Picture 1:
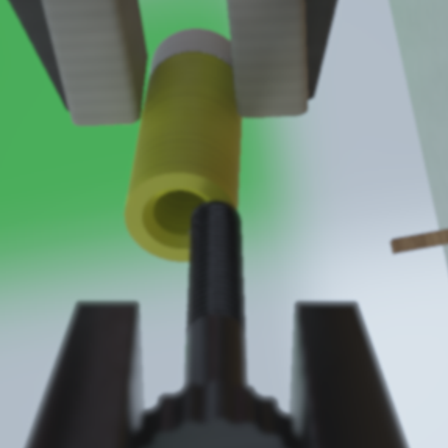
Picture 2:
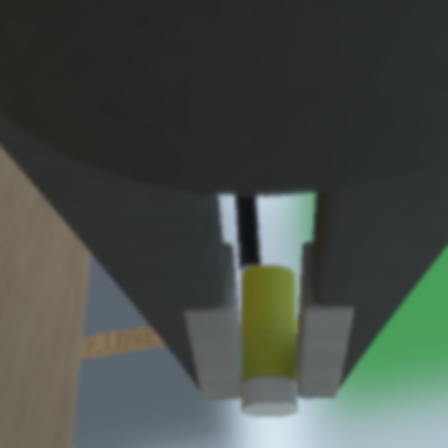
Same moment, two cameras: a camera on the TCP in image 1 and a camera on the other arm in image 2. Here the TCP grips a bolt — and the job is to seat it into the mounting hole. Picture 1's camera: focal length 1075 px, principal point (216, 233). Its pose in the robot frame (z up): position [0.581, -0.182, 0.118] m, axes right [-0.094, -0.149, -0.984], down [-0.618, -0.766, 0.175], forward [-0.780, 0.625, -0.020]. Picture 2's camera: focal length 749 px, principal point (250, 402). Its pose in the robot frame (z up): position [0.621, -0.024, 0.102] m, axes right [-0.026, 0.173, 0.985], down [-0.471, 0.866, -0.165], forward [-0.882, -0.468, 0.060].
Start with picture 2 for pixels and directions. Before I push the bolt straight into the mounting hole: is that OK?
Not yet. Swing the bolt's back end 3.2° right and 7.5° away from the camera, pivoting on its tip. Shift the bolt 0.0035 m right and 0.0006 m away from the camera. Then slide it straight in.
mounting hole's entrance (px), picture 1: (181, 219)
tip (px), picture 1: (216, 221)
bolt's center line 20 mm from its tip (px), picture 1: (215, 351)
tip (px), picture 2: (250, 269)
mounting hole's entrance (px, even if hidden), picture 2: (268, 276)
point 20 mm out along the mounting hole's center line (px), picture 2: (267, 187)
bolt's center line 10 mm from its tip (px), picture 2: (247, 221)
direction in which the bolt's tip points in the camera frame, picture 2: [0.06, 0.99, -0.14]
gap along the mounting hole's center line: 0.0014 m
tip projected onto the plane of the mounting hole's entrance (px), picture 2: (250, 275)
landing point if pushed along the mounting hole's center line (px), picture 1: (216, 212)
